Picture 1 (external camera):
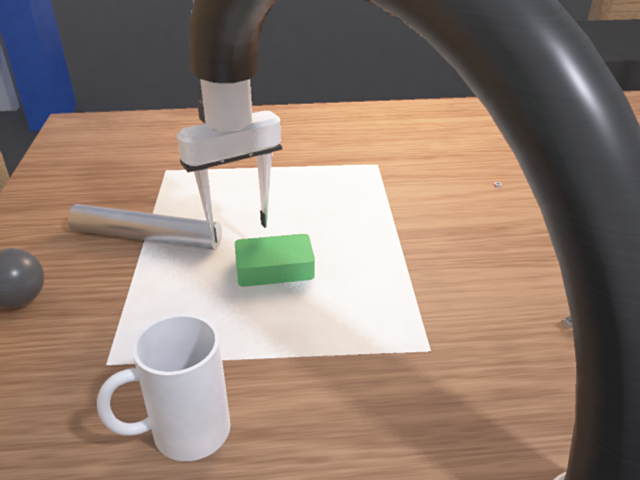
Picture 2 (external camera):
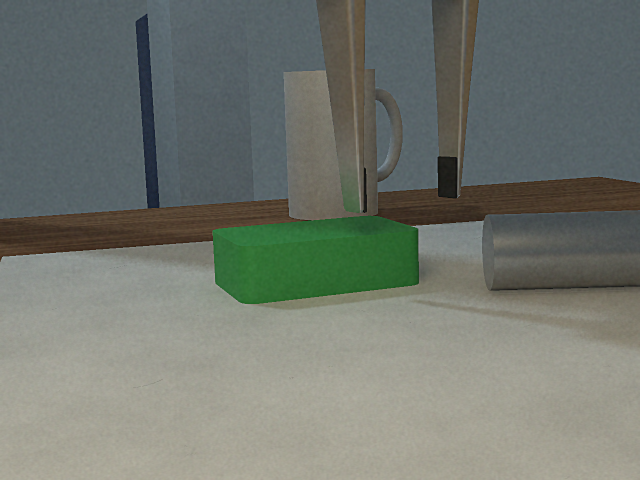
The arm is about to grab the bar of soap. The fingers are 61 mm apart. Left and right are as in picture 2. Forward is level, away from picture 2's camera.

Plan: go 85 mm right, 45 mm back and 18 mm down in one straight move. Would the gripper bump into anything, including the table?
Yes
